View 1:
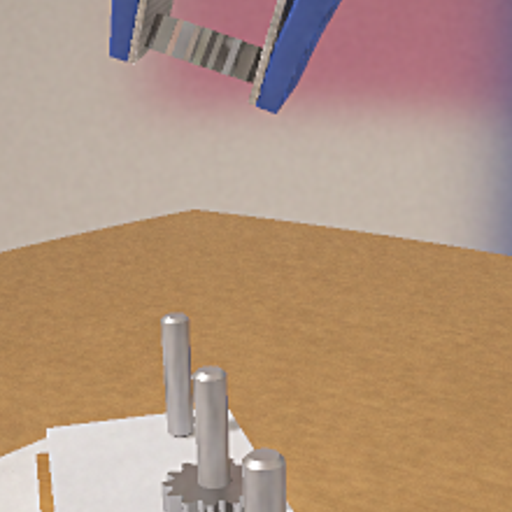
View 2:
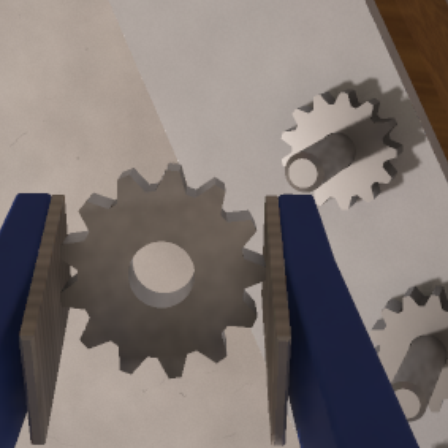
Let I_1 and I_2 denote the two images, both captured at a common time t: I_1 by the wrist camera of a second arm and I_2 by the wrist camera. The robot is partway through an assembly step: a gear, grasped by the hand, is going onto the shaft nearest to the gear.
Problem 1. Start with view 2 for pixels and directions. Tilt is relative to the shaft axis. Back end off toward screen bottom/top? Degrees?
Toward screen top, 3°
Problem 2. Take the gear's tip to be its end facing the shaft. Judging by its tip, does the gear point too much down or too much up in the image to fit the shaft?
down
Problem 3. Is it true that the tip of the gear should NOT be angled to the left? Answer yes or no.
yes
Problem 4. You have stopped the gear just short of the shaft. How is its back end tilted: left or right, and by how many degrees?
Right, 20°
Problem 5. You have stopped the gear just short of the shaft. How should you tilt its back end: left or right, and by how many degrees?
Left, 20°
